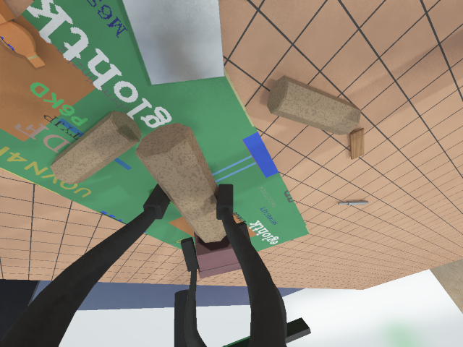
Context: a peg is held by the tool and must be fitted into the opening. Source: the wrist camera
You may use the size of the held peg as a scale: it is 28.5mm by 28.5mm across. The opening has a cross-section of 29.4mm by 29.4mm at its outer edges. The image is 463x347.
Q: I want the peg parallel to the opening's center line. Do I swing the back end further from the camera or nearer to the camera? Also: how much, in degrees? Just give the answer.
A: 0°
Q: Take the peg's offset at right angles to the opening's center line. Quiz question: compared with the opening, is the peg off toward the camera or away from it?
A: Away from it
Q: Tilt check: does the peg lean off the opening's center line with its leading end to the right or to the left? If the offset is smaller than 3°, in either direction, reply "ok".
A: Right
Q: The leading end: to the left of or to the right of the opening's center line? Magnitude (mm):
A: 0.7 mm left
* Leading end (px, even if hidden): (214, 226)
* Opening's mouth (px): (215, 231)
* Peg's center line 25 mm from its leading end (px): (203, 207)
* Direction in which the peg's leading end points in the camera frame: [0.25, 0.67, 0.70]
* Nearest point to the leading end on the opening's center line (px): (215, 227)
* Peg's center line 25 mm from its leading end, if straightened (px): (212, 206)
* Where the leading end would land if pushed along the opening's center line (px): (214, 229)
